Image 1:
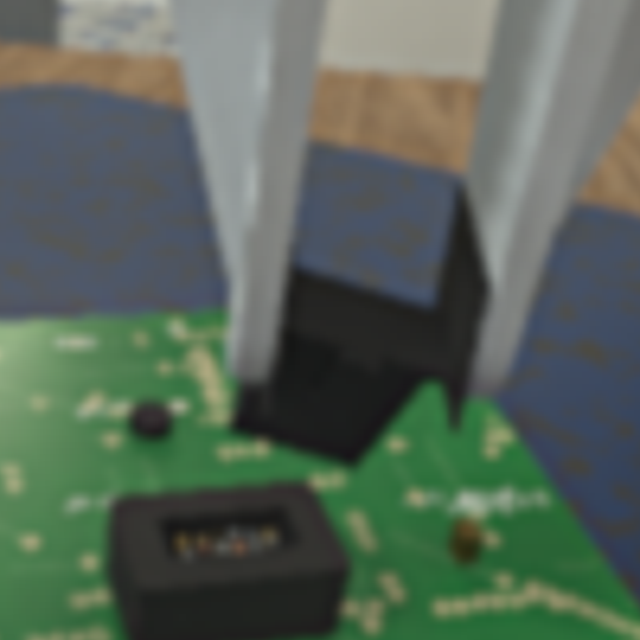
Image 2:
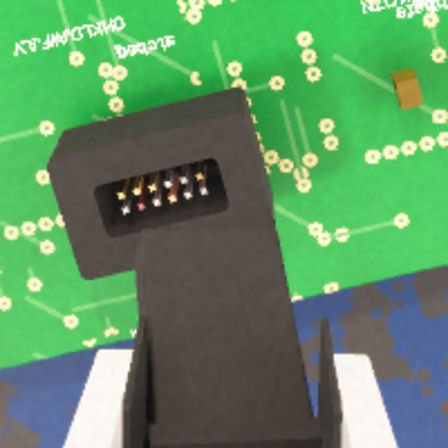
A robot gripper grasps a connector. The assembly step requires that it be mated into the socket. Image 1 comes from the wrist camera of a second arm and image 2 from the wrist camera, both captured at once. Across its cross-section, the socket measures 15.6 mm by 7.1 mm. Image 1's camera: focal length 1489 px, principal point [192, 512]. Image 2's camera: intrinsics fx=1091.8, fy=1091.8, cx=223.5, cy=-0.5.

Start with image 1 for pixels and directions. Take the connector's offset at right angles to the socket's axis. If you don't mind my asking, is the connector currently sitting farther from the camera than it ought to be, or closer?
farther

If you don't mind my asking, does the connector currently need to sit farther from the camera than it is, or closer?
closer

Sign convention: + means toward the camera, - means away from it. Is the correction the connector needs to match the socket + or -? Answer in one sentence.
The correction is +.

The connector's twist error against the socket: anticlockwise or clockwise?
The twist error is clockwise.

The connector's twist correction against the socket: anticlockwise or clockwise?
The twist correction is anticlockwise.

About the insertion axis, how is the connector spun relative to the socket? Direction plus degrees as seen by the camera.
CW 22°

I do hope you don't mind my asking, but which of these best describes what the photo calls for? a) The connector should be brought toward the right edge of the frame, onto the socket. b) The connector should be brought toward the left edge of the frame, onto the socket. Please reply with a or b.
b

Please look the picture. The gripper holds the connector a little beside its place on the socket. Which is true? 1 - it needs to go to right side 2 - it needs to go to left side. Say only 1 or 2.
2

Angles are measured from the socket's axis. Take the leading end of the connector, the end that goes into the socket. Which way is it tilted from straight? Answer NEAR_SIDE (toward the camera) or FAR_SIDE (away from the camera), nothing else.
FAR_SIDE

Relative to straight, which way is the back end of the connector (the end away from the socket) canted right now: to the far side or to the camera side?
Camera side

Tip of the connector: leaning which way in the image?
Left

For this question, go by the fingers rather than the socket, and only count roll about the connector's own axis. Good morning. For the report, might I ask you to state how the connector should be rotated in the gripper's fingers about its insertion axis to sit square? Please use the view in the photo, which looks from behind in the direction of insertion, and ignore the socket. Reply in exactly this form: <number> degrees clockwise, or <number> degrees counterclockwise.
9 degrees counterclockwise
